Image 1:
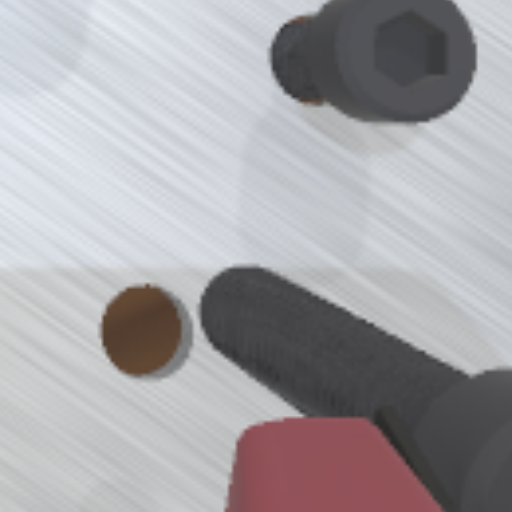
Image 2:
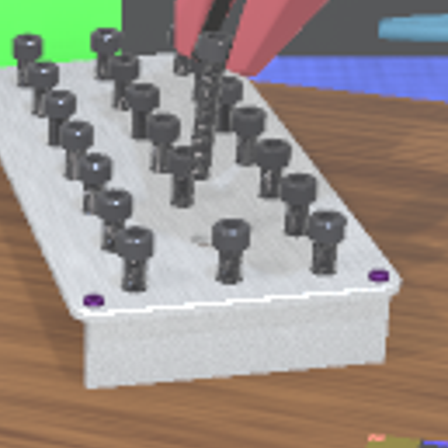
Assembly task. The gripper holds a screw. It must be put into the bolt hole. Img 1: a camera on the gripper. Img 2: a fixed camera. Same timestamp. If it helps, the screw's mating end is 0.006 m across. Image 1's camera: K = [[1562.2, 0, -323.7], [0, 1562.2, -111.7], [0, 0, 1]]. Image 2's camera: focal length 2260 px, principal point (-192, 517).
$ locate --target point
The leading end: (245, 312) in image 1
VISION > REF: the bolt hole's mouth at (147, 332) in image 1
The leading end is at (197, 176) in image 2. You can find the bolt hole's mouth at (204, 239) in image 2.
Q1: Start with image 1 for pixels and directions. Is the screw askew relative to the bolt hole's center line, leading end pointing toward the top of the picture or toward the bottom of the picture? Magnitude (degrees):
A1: 6 degrees up
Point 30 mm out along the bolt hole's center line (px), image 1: (331, 407)
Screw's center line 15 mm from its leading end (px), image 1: (352, 379)
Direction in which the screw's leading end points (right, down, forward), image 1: [0.00, 0.04, 1.00]
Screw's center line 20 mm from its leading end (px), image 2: (208, 99)
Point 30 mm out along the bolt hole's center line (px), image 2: (210, 128)
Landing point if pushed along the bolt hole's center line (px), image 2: (194, 243)
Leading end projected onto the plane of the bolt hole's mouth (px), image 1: (148, 282)
